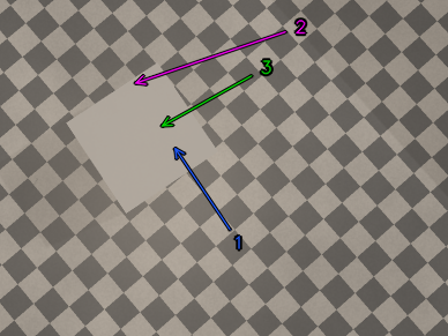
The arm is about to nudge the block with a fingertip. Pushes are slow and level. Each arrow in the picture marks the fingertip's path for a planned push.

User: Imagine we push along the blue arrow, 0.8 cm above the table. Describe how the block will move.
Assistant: It slides, and turns counterclockwise by about 35° (seen from above).

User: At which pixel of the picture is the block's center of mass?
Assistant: (143, 140)

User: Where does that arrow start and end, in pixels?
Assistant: From (229, 229) to (175, 148)
